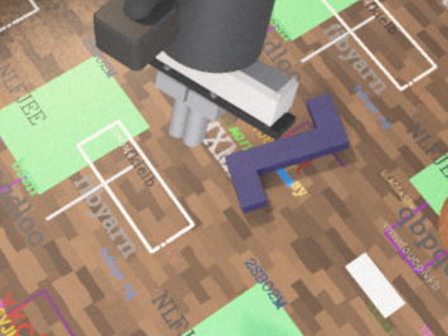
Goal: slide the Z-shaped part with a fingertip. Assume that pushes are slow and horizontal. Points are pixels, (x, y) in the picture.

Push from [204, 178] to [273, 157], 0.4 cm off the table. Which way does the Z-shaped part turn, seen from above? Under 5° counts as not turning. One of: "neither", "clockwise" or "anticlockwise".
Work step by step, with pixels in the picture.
In the picture, it goes mostly right.
The center of mass is at [287, 152].
The push's line passes through the center of mass.
Pushing right, through the center of mass, slides it with almost no turn.
Answer: neither
